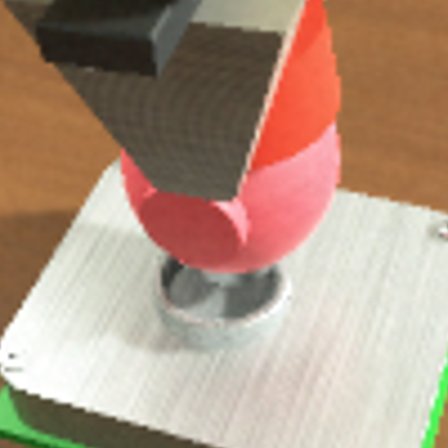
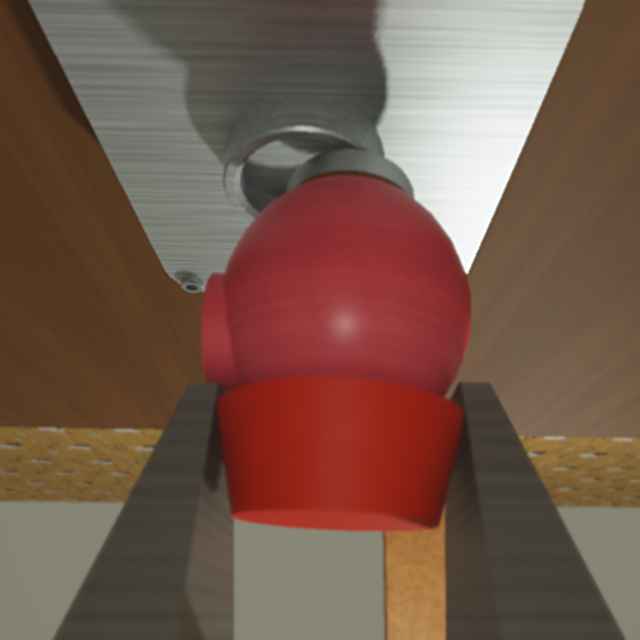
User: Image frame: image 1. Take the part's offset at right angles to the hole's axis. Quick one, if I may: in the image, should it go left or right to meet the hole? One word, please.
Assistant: left
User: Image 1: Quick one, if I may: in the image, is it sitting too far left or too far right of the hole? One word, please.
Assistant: right
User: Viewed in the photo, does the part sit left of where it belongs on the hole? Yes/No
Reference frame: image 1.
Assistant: No
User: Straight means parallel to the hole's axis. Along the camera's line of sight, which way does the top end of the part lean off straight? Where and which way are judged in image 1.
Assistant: Toward the camera
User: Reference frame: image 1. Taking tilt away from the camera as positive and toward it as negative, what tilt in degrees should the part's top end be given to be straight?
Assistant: +3°
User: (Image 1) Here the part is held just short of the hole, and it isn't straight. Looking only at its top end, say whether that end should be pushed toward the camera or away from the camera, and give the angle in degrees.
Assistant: Away from the camera, 3°
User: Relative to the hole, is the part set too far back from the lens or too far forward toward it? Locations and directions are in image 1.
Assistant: Too far back from the lens, 7.9 mm.
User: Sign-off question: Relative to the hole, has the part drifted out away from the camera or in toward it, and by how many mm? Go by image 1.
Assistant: Out away from the camera, 7.9 mm
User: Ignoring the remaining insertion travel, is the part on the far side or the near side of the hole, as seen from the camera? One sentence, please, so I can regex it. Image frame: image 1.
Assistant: It is on the far side.
